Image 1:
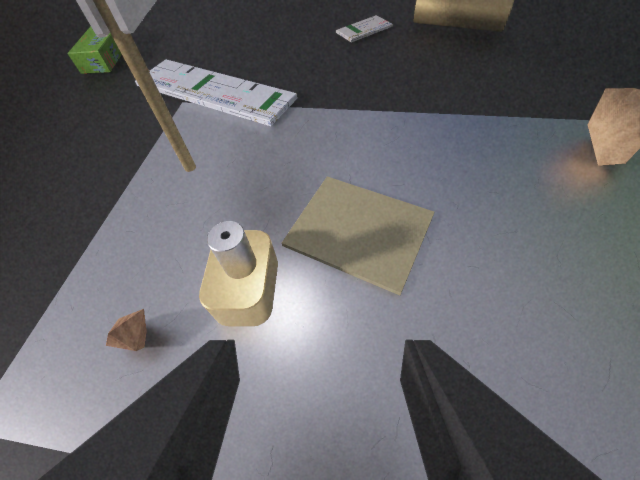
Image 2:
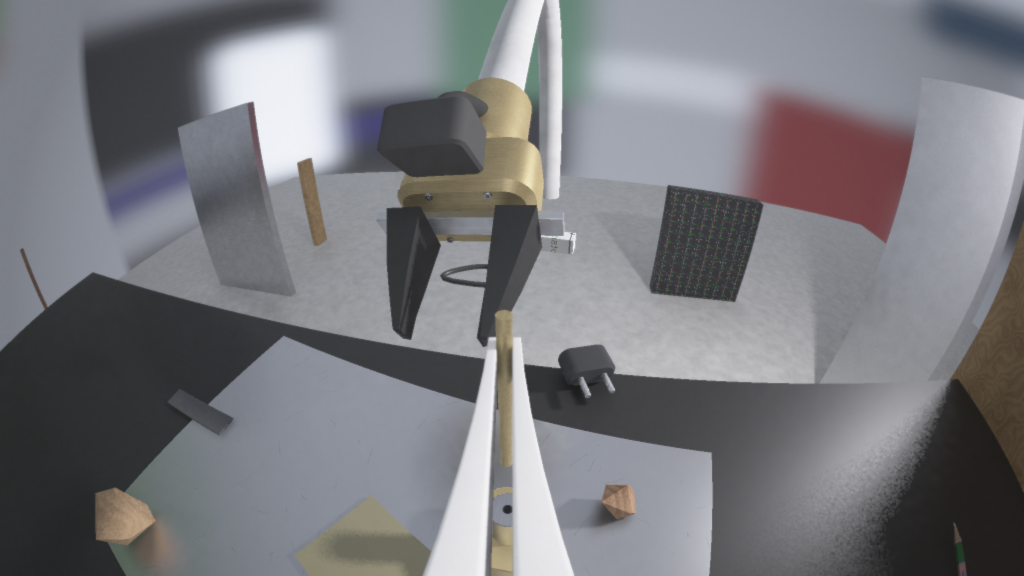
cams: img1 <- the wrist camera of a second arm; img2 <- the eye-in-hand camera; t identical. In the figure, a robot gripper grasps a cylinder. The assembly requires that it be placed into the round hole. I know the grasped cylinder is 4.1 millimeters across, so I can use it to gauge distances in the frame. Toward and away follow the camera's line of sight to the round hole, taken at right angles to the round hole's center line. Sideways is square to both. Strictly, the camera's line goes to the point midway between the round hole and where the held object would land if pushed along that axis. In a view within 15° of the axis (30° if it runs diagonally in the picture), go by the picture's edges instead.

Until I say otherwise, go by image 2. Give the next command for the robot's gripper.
It's lined up and straight, so guide it straight in.
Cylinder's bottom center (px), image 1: [190, 167]
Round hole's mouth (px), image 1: [225, 235]
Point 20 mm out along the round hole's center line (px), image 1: [210, 207]
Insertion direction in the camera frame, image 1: [0.06, 0.56, 0.83]
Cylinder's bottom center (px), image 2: [506, 462]
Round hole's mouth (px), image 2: [507, 509]
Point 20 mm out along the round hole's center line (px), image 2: [507, 489]
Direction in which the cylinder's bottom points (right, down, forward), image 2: [0.00, 0.85, 0.52]
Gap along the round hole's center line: 42 mm
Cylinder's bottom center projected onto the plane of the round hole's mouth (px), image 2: [507, 509]
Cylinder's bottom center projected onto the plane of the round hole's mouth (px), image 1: [225, 235]
